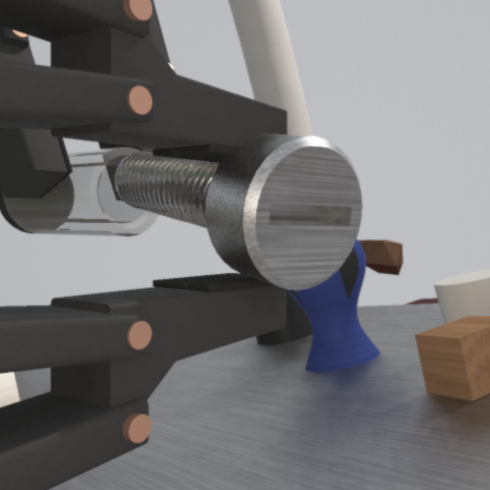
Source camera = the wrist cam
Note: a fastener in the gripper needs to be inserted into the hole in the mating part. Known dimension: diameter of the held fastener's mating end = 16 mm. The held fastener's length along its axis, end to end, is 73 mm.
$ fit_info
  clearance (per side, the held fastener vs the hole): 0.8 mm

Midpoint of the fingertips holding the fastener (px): (258, 218)
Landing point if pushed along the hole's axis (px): (125, 180)
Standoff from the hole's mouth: 6.5 mm
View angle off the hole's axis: 38.3°
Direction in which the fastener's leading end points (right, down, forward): [-0.69, -0.15, 0.71]
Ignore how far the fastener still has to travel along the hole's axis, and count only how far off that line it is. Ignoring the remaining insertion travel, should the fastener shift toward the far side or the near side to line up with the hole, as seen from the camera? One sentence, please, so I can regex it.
It should shift toward the far side.
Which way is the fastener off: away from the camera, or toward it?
toward
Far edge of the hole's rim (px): (153, 190)
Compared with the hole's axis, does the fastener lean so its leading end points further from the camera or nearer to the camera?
Further
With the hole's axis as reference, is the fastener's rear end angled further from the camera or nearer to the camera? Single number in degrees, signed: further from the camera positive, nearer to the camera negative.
-13.3
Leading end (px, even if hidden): (140, 179)
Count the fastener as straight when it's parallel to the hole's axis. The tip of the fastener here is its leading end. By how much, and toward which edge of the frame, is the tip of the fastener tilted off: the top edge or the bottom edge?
6.8° toward the top edge
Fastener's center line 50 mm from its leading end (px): (245, 201)
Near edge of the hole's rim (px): (101, 193)
